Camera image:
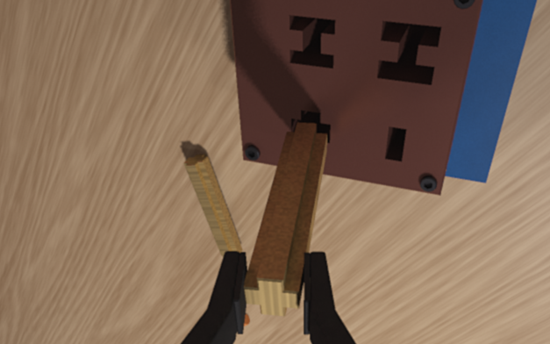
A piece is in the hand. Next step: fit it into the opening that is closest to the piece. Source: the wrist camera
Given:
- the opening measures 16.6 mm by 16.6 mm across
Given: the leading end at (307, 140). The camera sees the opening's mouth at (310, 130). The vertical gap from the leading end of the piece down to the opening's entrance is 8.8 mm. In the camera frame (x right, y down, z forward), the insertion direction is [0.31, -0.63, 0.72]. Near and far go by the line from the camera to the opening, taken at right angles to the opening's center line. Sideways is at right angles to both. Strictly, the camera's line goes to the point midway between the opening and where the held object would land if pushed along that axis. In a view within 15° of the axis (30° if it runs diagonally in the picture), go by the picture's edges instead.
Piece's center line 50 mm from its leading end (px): (287, 225)
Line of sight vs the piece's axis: 33.4°
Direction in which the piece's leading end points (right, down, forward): [0.13, -0.71, 0.69]
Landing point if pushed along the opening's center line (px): (313, 130)
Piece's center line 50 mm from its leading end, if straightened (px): (258, 212)
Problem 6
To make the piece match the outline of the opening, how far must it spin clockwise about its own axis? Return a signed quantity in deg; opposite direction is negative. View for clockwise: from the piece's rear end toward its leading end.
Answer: 0.0
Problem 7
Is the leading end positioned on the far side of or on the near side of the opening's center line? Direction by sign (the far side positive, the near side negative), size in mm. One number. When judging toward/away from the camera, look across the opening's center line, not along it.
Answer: -1.2
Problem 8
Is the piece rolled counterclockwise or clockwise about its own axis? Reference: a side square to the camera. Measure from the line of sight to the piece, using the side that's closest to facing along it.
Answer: Counterclockwise
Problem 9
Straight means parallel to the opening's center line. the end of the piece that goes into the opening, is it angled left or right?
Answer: left
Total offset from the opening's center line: 1.5 mm
